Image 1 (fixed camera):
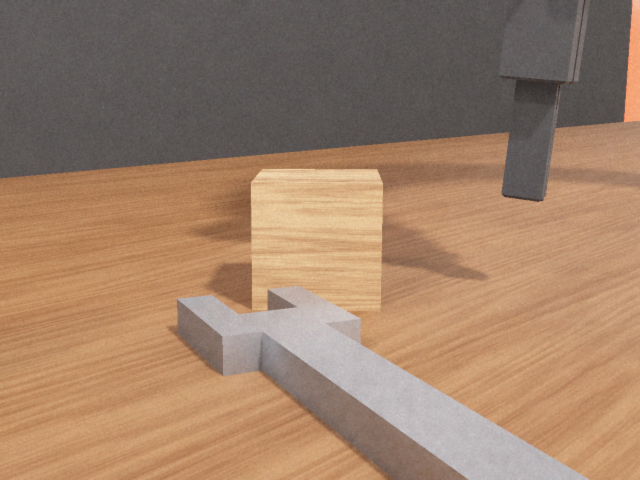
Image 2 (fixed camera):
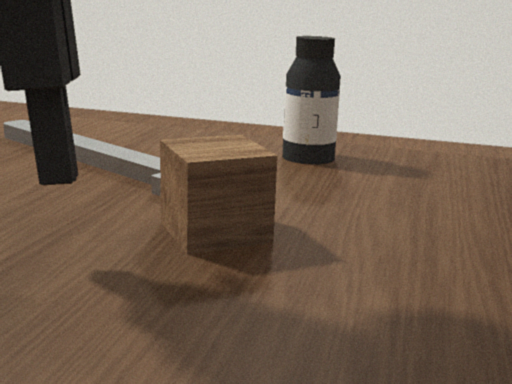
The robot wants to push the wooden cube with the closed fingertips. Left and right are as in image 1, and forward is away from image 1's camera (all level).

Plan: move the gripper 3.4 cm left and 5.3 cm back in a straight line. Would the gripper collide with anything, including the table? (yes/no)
no
